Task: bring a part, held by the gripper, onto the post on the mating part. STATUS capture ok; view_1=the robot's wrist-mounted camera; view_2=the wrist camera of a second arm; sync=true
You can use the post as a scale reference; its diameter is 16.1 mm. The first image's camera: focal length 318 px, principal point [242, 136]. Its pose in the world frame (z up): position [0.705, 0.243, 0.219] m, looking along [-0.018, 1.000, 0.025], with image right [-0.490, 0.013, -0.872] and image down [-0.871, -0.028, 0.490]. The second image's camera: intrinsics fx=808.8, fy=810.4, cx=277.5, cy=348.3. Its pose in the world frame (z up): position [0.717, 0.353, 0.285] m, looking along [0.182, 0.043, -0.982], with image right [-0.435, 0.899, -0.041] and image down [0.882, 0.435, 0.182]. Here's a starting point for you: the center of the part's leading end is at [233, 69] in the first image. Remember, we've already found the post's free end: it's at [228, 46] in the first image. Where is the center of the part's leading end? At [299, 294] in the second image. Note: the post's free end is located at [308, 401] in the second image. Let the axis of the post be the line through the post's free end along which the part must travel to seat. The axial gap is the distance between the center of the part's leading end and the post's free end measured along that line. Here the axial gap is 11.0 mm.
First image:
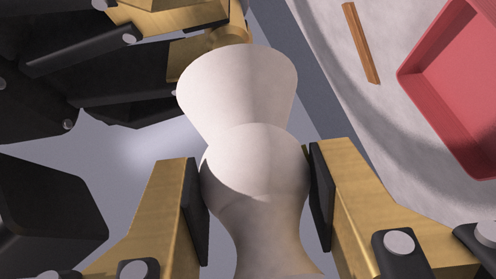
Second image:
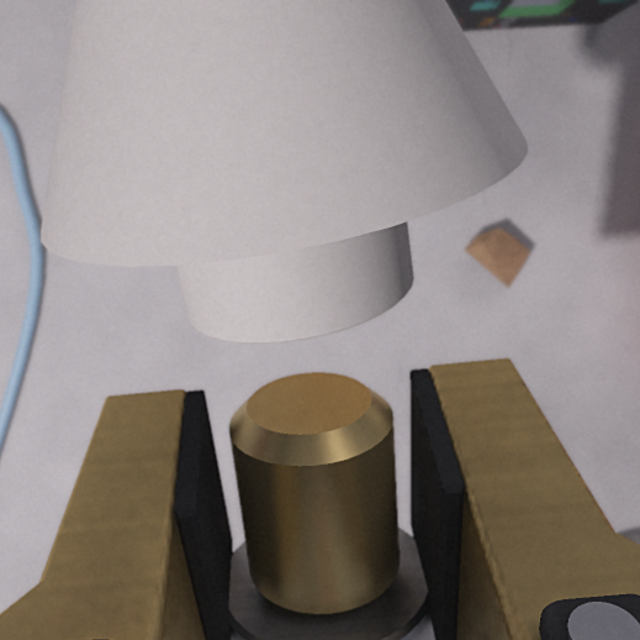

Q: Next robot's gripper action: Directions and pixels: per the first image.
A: Tilt the part's back end 4.6 deg farther from the camera, pivoting on its leading end. Then push it straight on.
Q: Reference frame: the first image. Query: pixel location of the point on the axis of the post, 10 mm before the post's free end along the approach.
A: [232, 67]
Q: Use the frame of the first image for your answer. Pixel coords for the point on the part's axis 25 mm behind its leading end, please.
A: [244, 126]
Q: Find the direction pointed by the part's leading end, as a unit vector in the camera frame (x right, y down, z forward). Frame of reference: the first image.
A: [-0.16, -0.82, 0.55]
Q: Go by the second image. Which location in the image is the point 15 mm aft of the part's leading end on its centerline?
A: [269, 127]
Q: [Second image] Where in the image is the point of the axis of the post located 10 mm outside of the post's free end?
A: [299, 305]
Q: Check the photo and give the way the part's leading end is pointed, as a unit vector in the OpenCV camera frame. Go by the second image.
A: [0.18, 0.89, 0.42]
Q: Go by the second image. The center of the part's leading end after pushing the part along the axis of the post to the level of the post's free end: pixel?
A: [310, 401]
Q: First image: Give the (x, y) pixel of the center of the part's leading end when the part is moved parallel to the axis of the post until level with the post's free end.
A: [228, 46]
